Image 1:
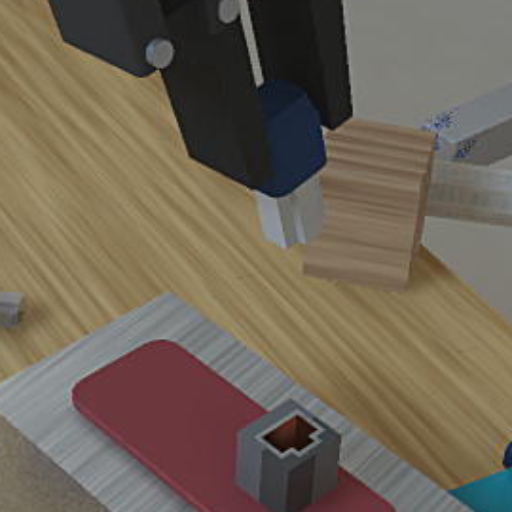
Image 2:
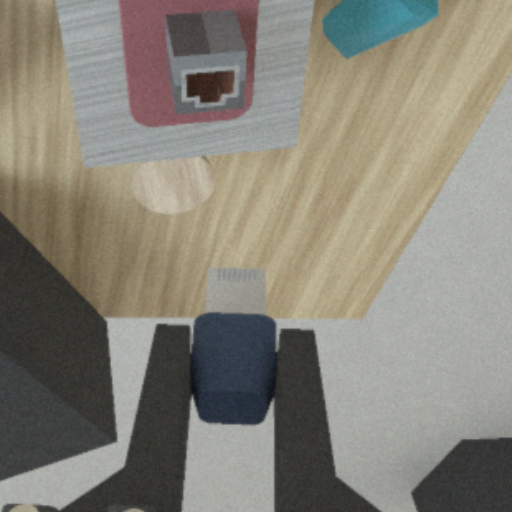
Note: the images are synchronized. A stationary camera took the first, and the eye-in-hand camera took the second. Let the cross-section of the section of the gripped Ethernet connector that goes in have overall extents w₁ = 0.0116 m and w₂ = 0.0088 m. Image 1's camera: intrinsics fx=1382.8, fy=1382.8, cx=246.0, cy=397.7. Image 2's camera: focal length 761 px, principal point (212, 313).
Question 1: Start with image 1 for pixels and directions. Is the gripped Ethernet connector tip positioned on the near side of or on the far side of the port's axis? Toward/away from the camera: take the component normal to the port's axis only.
Near side
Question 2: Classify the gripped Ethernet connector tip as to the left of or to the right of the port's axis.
Left
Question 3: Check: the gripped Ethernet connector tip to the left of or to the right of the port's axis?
Left
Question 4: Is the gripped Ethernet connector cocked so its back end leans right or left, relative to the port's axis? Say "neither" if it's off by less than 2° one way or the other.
Left
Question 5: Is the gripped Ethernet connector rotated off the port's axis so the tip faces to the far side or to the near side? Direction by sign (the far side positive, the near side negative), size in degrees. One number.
4
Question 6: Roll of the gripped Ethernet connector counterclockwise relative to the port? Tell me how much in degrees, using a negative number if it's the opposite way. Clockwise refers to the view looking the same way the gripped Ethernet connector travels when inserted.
0
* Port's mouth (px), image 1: (289, 433)
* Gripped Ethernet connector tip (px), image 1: (295, 229)
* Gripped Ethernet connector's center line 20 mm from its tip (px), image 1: (279, 150)
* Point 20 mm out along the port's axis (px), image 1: (294, 371)
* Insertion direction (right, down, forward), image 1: [-0.04, 0.73, 0.69]
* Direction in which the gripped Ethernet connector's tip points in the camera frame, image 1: [0.18, 0.67, 0.72]
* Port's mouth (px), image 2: (210, 83)
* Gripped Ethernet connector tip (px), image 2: (236, 278)
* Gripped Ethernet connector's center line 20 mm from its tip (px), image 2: (234, 354)
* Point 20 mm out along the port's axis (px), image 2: (223, 136)
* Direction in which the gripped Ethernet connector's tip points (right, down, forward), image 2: [0.05, -0.74, 0.68]
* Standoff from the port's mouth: 62.3 mm
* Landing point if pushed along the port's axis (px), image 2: (194, 87)
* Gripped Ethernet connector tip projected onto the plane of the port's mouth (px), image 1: (280, 443)
